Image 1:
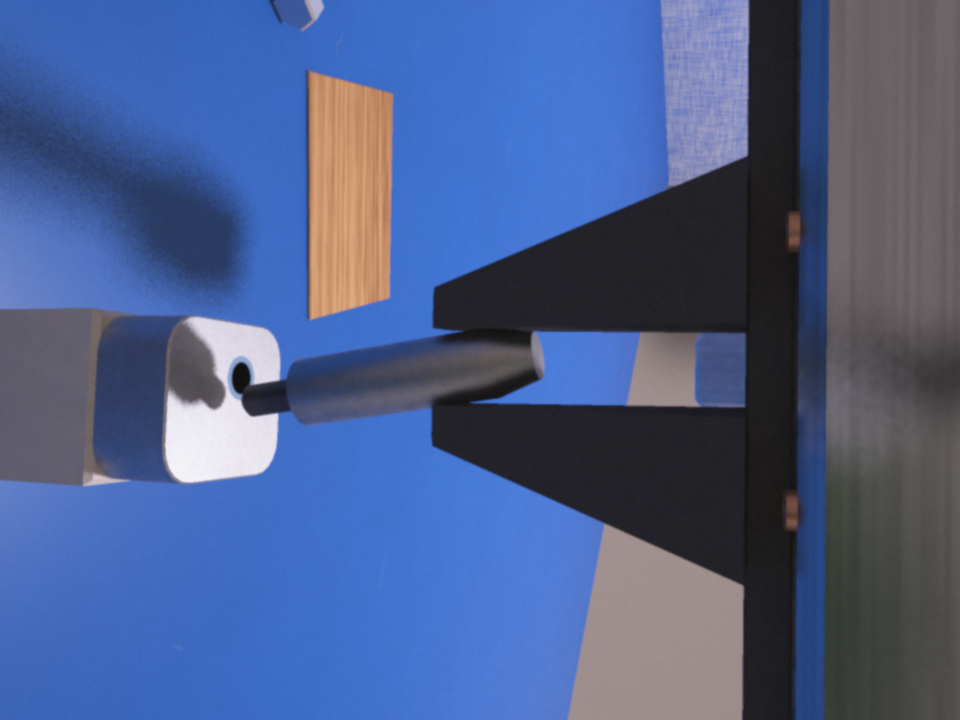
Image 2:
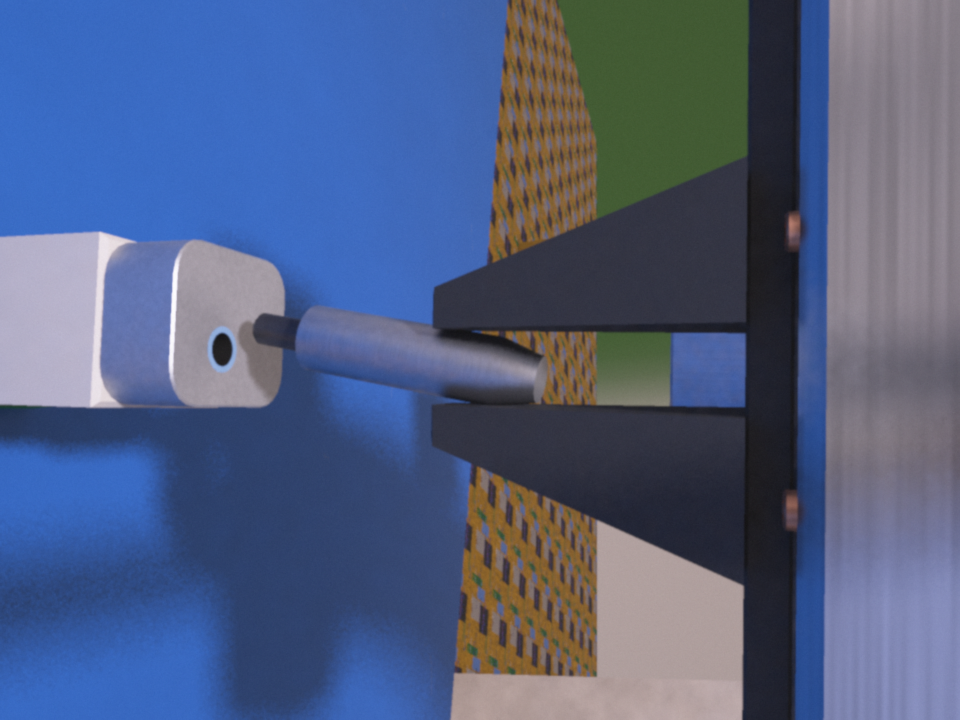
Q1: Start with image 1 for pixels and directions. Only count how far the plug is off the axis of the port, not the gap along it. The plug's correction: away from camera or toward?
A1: Away from the camera.
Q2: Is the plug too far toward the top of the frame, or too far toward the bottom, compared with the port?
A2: Too far toward the bottom
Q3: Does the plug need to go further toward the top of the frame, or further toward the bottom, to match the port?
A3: Further toward the top
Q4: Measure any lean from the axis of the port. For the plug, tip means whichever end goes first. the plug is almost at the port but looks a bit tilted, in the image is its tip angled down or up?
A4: its tip is angled down.
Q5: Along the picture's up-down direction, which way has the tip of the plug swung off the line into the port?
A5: Downward
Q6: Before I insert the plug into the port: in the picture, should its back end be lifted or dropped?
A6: Dropped
